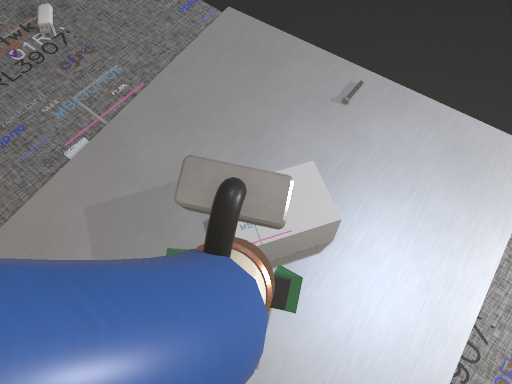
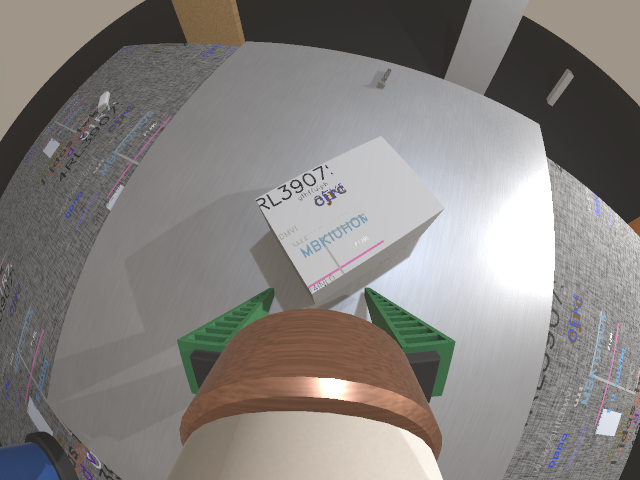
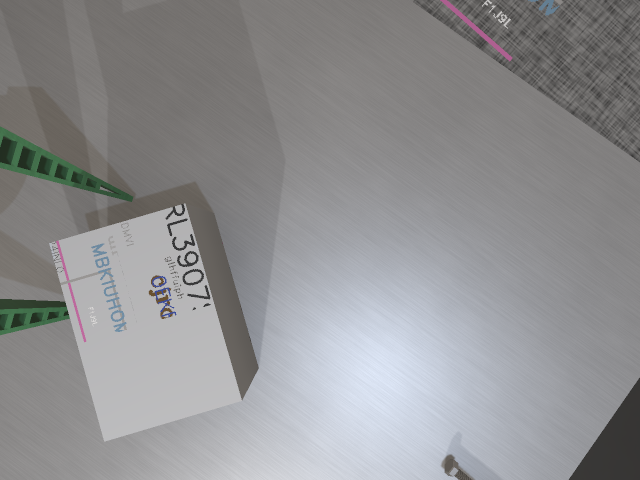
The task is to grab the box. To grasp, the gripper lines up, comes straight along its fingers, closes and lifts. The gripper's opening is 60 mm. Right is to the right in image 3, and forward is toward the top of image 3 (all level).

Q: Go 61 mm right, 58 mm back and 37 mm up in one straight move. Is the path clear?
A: No.

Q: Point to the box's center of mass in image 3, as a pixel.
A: [166, 312]
